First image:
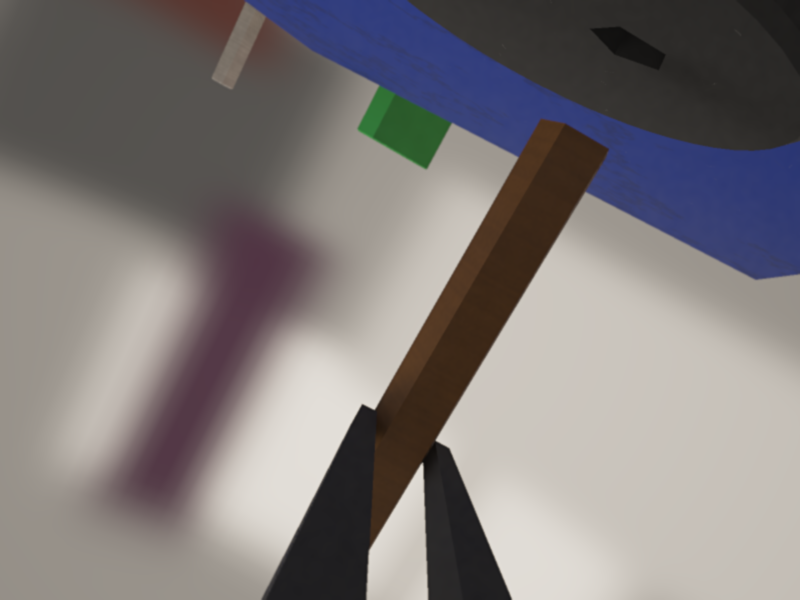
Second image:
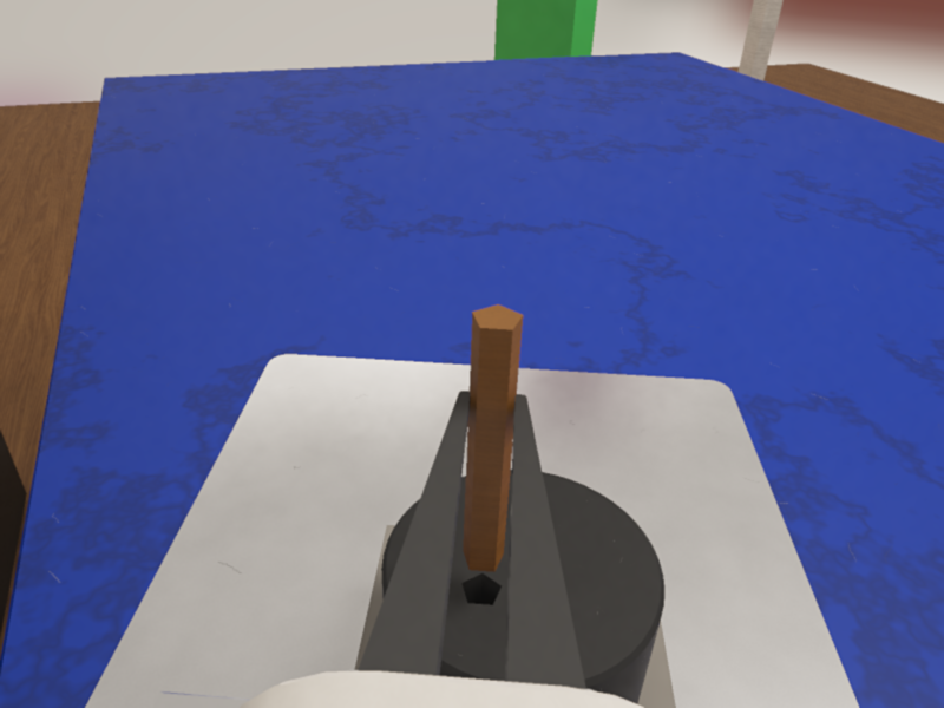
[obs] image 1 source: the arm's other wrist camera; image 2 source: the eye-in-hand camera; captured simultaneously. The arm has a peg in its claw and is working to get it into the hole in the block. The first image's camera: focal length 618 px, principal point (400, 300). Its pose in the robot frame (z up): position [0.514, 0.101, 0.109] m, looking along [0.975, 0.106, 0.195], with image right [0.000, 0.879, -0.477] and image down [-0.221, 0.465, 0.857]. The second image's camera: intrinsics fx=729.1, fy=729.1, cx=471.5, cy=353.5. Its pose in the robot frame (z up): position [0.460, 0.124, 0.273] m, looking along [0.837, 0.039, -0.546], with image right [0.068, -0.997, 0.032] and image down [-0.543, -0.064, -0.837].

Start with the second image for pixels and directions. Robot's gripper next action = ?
It's lined up and straight, so push it straight in.
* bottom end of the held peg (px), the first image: (577, 137)
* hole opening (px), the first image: (629, 47)
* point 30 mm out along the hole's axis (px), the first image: (531, 213)
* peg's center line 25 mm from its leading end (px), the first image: (499, 269)
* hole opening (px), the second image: (481, 589)
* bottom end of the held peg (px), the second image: (482, 557)
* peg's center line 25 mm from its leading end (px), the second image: (486, 499)
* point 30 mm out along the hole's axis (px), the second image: (485, 525)
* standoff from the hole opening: 15.7 mm
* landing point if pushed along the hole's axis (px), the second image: (480, 589)
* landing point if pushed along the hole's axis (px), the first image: (630, 47)
